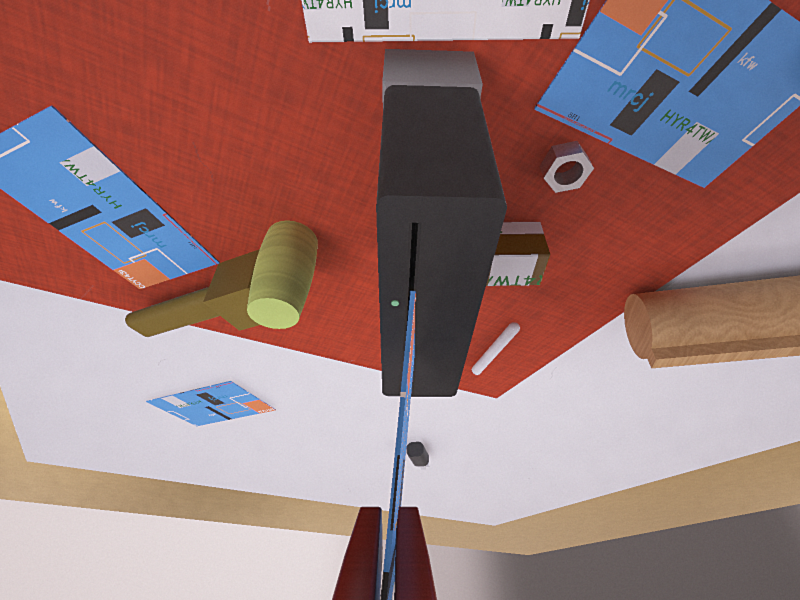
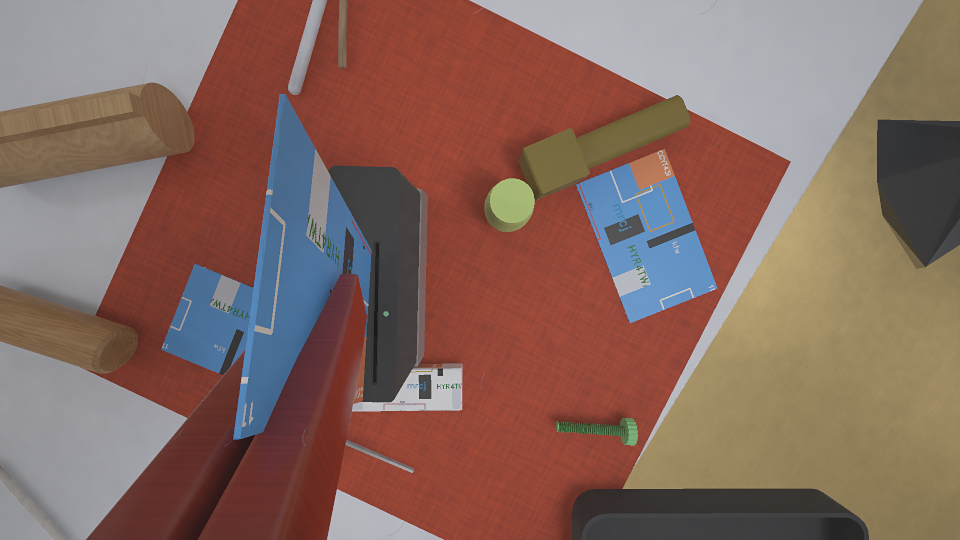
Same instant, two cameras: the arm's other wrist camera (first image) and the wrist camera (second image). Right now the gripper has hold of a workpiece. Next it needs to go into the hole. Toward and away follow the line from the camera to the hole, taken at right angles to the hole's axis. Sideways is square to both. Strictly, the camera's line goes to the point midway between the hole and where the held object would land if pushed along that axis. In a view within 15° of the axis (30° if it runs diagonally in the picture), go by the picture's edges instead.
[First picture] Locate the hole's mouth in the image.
(410, 302)

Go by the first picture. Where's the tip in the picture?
(412, 333)

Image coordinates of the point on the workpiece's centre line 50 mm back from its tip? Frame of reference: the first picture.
(391, 568)

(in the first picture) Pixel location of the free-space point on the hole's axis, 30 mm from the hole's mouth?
(411, 408)

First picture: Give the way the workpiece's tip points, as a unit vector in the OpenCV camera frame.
[0.09, -0.92, 0.38]

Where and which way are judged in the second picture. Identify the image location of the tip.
(366, 322)

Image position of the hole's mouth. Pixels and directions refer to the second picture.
(375, 313)

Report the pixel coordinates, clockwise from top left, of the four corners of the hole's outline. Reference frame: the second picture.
(374, 245), (378, 245), (376, 380), (372, 380)

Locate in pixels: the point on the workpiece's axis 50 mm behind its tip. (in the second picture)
(327, 294)

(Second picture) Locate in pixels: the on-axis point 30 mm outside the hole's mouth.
(349, 327)

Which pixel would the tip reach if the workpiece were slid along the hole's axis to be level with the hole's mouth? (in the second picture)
(374, 317)

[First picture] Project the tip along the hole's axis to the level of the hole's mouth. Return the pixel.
(412, 299)

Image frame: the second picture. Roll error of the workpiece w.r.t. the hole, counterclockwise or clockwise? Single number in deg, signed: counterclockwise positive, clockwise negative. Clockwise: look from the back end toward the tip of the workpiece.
2

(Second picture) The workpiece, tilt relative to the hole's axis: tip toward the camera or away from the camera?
Away

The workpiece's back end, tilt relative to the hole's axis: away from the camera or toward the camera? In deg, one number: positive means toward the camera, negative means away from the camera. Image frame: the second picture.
14

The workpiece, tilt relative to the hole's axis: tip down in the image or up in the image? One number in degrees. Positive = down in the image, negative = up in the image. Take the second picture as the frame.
12

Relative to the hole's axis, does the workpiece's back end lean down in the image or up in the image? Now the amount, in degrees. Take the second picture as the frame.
Up, 12°

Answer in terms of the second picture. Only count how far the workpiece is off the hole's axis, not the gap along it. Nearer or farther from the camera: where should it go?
nearer

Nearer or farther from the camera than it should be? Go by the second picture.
farther

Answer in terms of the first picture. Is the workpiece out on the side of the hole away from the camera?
No

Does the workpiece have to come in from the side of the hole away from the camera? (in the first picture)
No

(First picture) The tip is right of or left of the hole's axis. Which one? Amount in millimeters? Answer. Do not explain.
Right, 1 mm
